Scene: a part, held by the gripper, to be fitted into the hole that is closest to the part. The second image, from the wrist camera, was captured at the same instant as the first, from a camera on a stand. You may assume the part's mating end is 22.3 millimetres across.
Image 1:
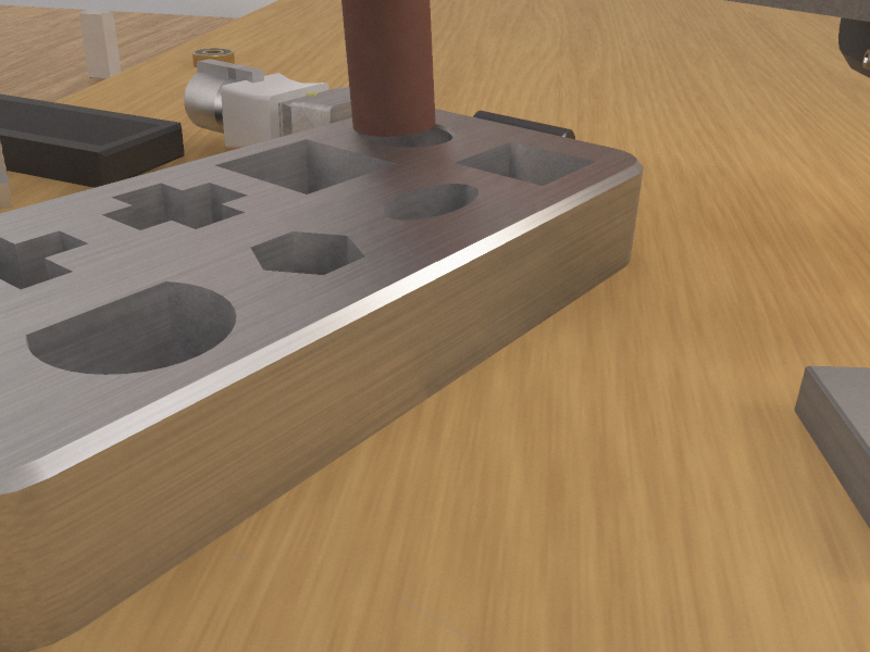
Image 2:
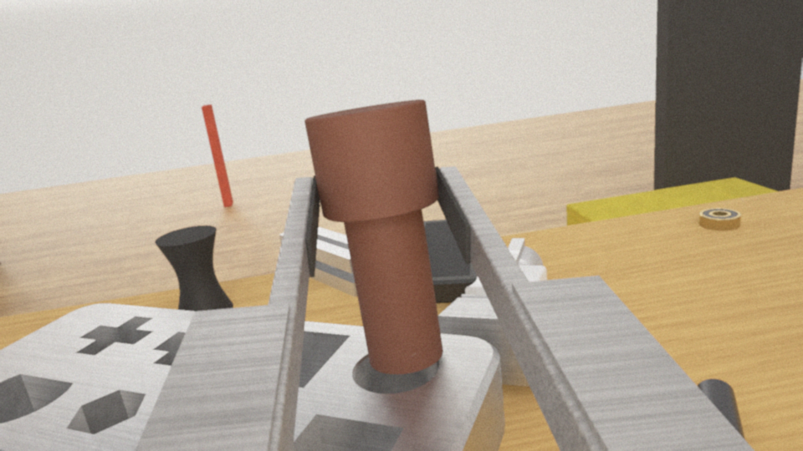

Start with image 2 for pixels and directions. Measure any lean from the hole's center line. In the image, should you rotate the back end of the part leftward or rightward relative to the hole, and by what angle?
Rightward, 1.7°
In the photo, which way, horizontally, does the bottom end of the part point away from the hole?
Right
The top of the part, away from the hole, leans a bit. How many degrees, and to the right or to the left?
1.7° to the left
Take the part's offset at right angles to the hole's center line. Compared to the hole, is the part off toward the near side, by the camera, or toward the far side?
Toward the far side, 4.3 mm.
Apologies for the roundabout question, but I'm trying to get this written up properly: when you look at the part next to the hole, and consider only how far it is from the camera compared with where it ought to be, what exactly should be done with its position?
Move it closer to the camera
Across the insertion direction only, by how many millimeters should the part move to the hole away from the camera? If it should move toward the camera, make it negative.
-4.3 mm
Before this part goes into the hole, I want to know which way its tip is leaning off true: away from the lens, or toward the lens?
Toward the lens
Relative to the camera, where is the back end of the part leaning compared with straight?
Away from the camera
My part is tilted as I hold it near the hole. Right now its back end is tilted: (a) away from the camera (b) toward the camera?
a
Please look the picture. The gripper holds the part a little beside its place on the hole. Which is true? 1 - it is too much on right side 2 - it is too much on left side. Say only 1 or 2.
1
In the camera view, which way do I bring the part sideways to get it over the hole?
To the left
